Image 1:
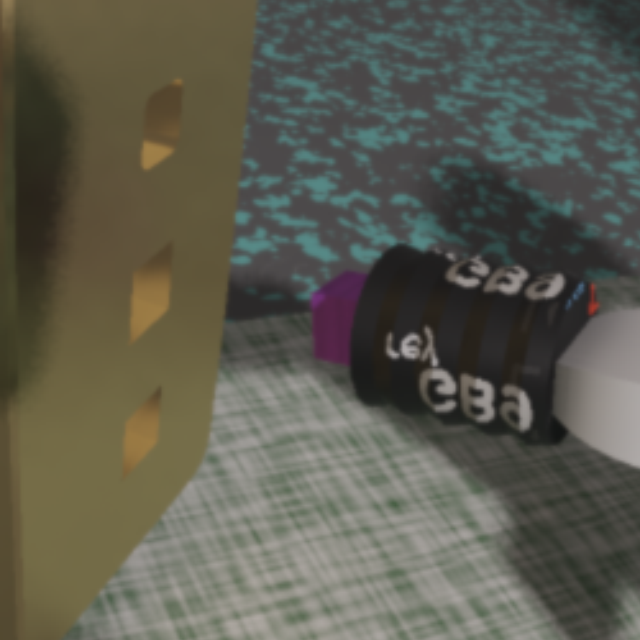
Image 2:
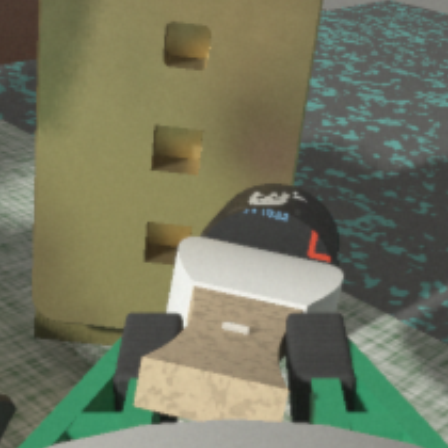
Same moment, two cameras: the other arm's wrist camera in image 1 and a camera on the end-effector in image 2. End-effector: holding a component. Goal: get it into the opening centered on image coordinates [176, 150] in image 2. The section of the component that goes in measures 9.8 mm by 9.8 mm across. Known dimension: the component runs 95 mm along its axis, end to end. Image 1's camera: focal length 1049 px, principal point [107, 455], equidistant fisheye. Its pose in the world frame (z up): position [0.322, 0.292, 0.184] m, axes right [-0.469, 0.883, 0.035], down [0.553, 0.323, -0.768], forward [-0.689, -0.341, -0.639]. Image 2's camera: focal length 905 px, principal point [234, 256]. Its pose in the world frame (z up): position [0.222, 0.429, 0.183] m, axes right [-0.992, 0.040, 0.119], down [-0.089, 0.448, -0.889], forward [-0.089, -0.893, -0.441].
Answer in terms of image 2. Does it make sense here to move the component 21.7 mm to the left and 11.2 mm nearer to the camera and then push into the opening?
Not yet. Swing the component's rear end 7 deg to the right and 15 deg further from the camera, pivoting on its leading end. Twist it 3 deg anticlockwise, as seen from its rear end. Then make that move, and slide it straight in.
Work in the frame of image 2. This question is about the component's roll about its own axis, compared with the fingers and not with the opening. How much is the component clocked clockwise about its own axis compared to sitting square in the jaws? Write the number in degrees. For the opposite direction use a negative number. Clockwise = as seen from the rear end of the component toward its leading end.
11
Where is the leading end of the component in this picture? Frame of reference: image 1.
[328, 313]
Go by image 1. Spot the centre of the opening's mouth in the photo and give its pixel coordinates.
[151, 291]
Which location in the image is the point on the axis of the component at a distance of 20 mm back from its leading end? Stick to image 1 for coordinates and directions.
[459, 339]
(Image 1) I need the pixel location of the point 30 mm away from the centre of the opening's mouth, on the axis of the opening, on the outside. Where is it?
[379, 368]
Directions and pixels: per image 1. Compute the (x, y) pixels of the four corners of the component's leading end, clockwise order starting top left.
[310, 293], [343, 271], [345, 331], [313, 356]
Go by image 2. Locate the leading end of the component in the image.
[279, 232]
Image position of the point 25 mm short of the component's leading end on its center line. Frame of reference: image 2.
[269, 258]
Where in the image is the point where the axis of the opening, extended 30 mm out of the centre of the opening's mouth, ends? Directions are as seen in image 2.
[167, 205]
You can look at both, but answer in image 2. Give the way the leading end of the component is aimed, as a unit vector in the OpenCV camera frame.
[0.12, -0.20, 0.97]
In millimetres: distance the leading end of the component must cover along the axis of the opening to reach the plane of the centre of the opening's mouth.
16.7 mm
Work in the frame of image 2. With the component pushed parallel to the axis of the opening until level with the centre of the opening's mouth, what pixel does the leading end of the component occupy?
[276, 200]
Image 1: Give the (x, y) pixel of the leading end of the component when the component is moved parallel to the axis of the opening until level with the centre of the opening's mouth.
[222, 278]
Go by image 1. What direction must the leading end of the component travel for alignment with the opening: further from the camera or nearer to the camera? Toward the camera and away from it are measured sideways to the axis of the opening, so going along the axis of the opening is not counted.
Nearer
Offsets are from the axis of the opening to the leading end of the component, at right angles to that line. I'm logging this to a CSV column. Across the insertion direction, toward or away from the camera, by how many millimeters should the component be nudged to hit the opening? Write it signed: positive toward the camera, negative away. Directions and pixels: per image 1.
24.0
